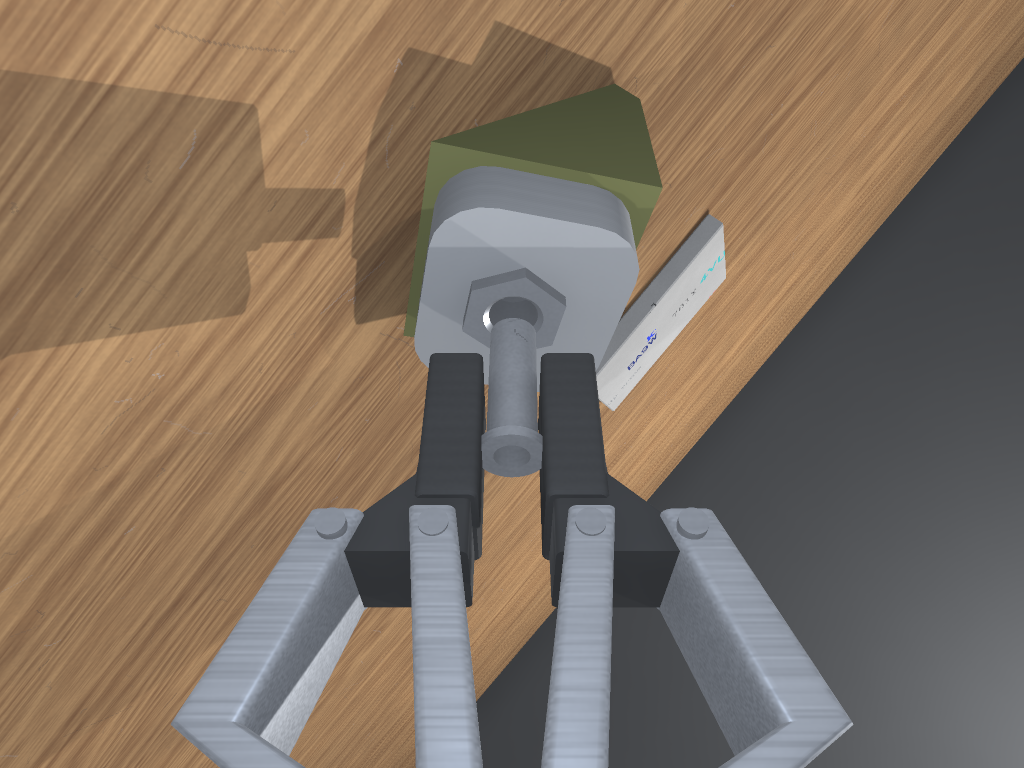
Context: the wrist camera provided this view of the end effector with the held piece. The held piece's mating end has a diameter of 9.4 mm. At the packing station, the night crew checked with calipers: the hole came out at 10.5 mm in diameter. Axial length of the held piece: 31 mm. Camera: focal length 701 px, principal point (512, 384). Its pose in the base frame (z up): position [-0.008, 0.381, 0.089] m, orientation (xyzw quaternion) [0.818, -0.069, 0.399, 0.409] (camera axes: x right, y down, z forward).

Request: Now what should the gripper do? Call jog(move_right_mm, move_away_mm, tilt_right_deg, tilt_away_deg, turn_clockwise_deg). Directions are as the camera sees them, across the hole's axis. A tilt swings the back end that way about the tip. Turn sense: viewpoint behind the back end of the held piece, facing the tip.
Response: jog(0.0, -0.4, 0, 0, 0)
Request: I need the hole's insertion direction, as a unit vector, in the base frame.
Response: [0.73, 0.00, -0.69]
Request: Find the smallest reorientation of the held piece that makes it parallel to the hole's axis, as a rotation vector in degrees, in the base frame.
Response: [0, 0, 0]
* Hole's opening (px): (513, 319)
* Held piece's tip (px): (513, 334)
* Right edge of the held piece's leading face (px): (535, 334)
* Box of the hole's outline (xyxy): [488, 300, 537, 336]
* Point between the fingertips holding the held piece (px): (511, 391)
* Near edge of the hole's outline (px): (513, 300)
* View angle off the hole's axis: 42.5°
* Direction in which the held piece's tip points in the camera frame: [0.01, -0.74, 0.67]
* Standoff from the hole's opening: 4 mm
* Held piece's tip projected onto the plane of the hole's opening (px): (513, 320)
